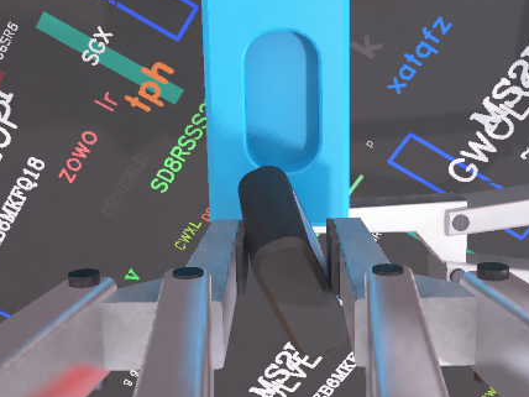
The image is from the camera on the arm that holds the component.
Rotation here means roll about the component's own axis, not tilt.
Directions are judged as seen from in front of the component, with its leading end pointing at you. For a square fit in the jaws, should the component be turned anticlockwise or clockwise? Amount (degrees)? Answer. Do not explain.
Anticlockwise, 23°
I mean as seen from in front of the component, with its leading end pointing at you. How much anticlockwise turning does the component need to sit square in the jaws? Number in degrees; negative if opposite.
23
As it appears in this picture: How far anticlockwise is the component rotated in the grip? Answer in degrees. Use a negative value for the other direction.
23
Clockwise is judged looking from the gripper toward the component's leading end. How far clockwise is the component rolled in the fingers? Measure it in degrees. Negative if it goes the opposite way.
-23
